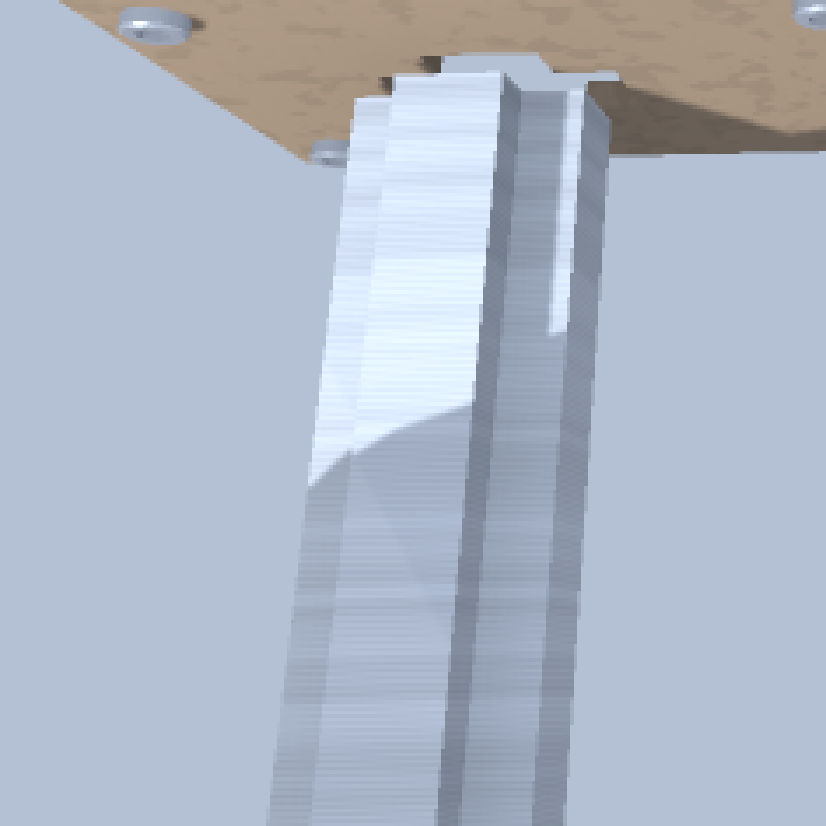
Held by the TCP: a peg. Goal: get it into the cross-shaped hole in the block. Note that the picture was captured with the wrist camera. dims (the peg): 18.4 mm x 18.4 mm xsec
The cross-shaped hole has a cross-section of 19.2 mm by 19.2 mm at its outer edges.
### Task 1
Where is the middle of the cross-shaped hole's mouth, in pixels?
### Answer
(514, 92)
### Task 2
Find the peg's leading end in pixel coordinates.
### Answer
(486, 109)
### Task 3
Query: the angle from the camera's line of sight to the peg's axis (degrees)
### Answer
73 degrees
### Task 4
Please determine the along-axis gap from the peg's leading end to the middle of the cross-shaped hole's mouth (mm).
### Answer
2 mm
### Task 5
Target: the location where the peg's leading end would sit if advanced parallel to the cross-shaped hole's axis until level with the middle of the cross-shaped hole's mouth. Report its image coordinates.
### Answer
(488, 91)
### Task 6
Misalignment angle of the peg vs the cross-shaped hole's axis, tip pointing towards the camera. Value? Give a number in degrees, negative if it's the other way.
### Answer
0
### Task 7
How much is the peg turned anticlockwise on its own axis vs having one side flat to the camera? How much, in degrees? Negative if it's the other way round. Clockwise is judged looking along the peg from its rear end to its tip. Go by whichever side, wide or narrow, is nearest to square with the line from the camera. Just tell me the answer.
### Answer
+19
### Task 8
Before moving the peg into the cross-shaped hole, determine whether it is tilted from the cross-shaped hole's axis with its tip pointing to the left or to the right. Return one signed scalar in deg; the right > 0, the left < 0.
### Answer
-1
